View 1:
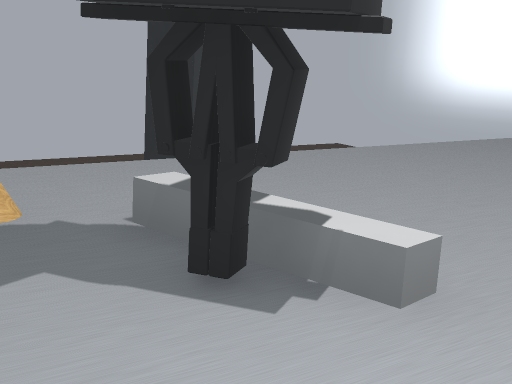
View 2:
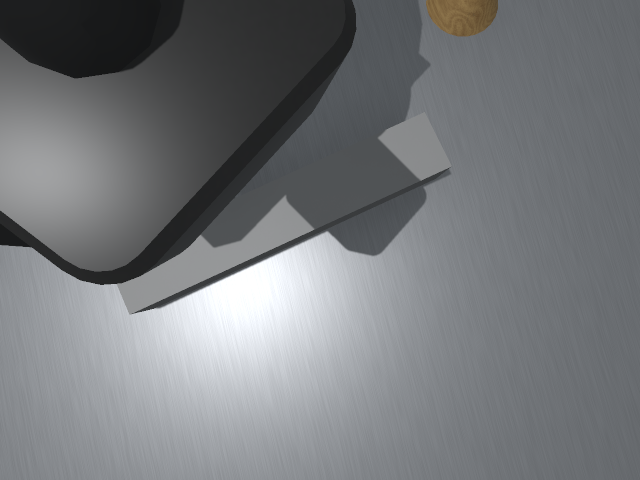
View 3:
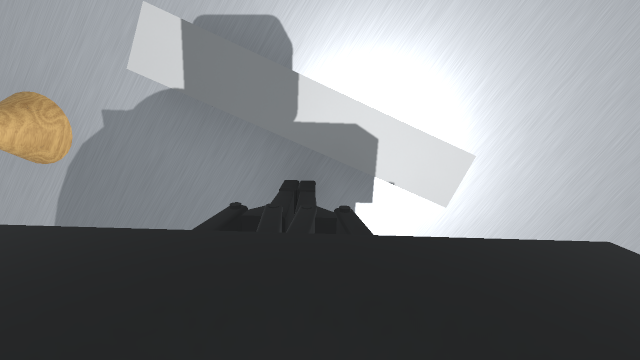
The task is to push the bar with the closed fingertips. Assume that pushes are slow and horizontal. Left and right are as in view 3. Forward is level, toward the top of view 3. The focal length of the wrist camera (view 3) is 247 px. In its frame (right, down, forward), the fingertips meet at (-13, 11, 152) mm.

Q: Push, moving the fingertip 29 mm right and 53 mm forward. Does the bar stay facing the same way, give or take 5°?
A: No.
